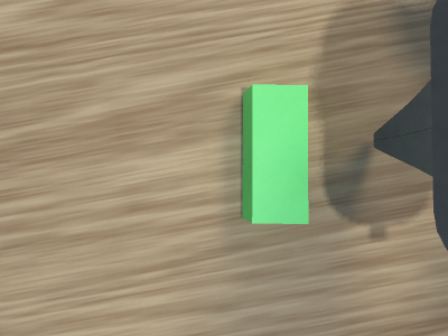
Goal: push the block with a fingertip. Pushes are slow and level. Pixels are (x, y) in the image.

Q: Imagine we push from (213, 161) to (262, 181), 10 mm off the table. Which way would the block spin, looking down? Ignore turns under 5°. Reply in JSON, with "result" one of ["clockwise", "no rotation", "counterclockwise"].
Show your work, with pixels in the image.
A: In the image, it goes mostly right.
The center of mass is at (273, 154).
The push's line passes below the center of mass.
Pushing right, below the center of mass, turns it counterclockwise.
Answer: {"result": "counterclockwise"}
